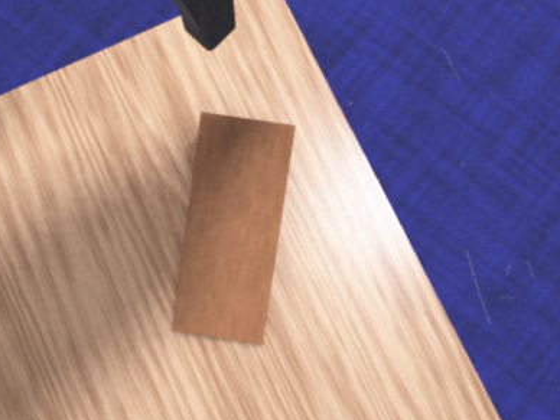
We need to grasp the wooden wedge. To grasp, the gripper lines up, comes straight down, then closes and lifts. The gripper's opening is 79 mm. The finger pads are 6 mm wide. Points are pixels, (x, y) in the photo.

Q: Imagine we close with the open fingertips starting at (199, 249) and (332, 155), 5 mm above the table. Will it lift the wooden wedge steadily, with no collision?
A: No
